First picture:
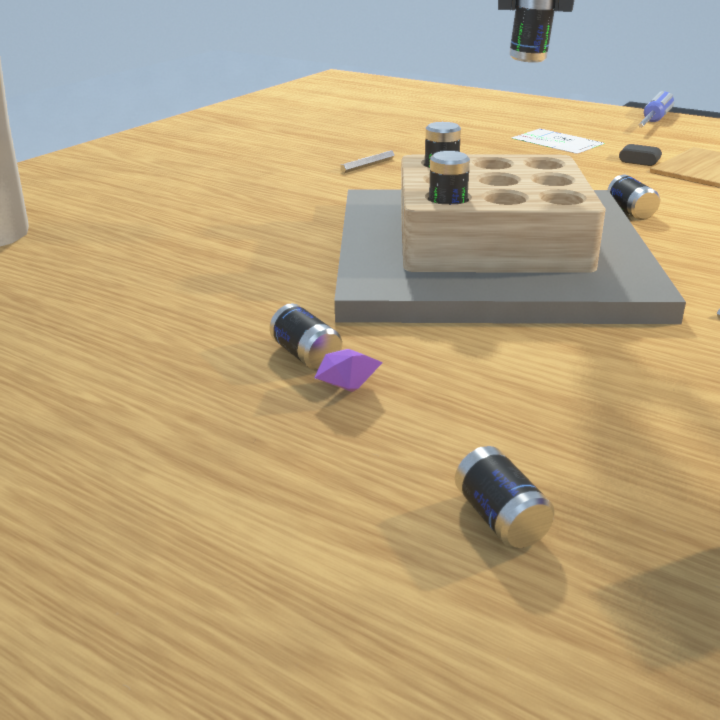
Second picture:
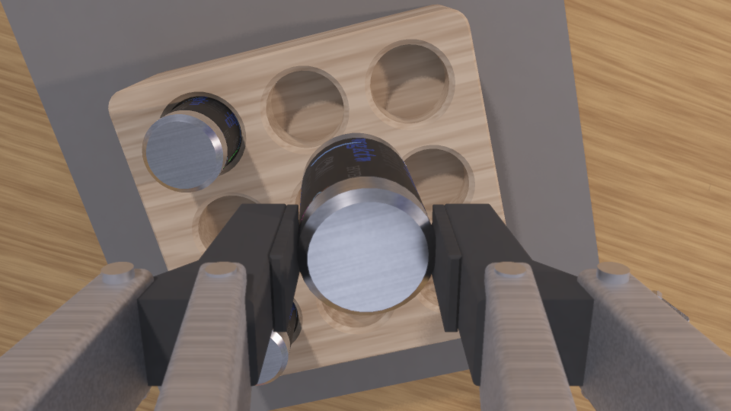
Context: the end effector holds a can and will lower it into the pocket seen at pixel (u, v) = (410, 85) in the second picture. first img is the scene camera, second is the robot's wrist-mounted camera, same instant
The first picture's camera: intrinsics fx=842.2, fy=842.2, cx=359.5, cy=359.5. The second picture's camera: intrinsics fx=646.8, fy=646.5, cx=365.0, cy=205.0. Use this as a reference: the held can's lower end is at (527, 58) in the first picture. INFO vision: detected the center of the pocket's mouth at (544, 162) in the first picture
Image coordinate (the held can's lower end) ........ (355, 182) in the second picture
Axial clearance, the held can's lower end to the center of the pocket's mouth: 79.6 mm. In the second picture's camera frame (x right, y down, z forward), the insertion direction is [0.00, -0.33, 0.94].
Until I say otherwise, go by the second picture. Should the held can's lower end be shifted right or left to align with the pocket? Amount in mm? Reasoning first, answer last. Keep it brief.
Leading end at (355, 182), pocket at (410, 85)
Gap along the axis ≈ 79.6 mm
Pushed straight in, it lands at (358, 119)
Its miss has a component of 51.1 px left
Scale that way ≈ 2.71 px/mm
Offset = 51.1 / 2.71 = 18.9 mm
Final answer: Right, 18.9 mm
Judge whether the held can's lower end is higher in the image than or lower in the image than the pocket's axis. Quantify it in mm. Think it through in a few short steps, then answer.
Leading end at (355, 182), pocket at (410, 85)
Gap along the axis ≈ 79.6 mm
Pushed straight in, it lands at (358, 119)
Its miss has a component of 33.8 px down in the image
Scale that way ≈ 2.7 px/mm
Offset = 33.8 / 2.7 = 12.5 mm
Final answer: Lower, 12.5 mm
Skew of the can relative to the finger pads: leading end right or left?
Left
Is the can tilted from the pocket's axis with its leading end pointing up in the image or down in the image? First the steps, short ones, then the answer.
Leading end at (355, 182)
30 mm back along its center line: (363, 228)
If it were straight, that would be at (353, 224)
The difference has a component of 3.9 px down in the image
At about 4.41 px/mm, that's 3.9 / 4.41 = 0.9 mm
Its tail end leans asin(0.9 / 30) = 2° that way, so its leading end points up in the image
Final answer: Up
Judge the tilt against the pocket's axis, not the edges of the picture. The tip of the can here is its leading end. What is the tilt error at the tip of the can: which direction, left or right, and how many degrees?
Left, 4°
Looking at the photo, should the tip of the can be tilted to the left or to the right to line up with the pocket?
To the right.
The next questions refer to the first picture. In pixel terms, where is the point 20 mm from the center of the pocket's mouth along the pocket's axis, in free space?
(546, 137)
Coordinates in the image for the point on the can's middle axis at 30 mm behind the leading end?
(534, 14)
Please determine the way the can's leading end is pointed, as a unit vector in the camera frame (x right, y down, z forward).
[-0.05, 0.84, 0.54]
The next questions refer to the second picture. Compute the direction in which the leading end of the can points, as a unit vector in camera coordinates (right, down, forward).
[-0.07, -0.36, 0.93]
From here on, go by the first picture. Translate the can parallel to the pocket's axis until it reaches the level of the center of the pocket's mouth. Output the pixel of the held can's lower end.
(518, 165)
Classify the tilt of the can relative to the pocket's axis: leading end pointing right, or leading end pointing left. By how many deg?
Left, 4 degrees
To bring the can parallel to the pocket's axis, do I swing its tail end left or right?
Left
